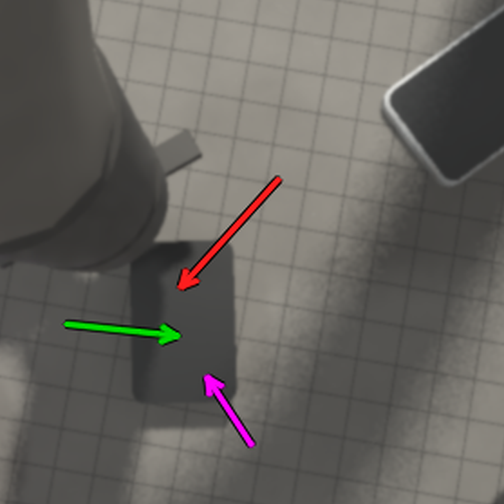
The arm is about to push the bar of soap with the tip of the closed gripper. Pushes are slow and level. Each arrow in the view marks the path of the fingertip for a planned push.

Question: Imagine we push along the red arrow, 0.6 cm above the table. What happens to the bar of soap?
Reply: It slides, and turns counterclockwise by about 20° (seen from above).
